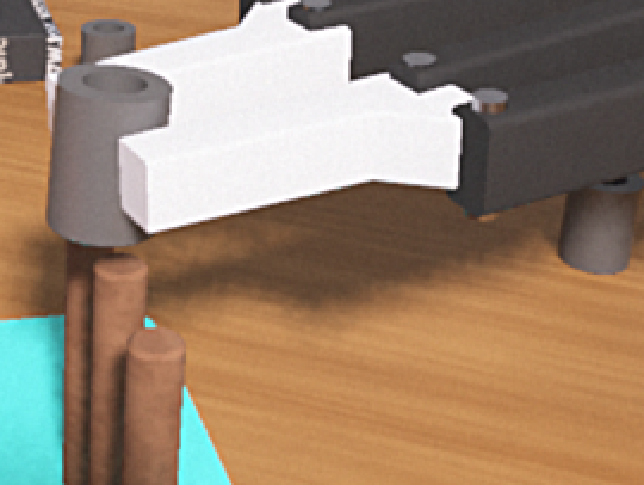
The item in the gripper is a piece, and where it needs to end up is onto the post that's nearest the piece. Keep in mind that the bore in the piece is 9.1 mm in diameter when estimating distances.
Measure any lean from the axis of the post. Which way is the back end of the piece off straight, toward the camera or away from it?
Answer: Away from the camera, by 3°.
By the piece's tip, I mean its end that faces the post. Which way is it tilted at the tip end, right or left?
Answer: left
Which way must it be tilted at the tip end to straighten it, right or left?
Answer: right
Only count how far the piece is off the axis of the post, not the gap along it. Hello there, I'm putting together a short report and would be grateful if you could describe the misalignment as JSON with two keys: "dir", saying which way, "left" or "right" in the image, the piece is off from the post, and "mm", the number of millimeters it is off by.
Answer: {"dir": "left", "mm": 3}
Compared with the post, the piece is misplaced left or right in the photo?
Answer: Left
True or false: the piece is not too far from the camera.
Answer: True
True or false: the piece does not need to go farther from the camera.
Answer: False
